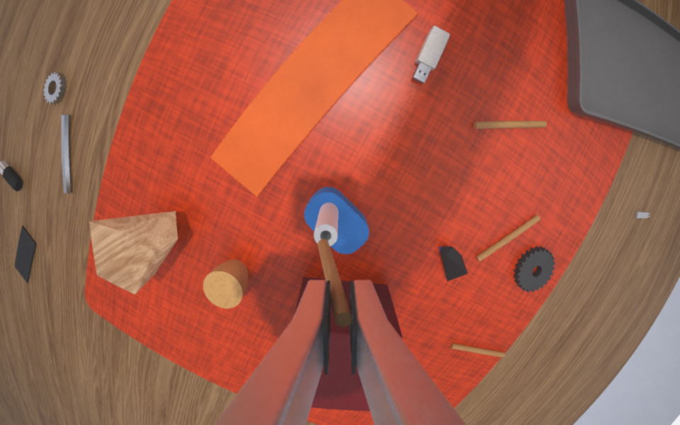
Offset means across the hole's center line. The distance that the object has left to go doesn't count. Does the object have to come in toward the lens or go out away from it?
in
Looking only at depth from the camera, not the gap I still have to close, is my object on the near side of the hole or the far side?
It's on the far side.
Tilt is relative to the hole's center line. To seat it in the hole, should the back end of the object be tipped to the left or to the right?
left
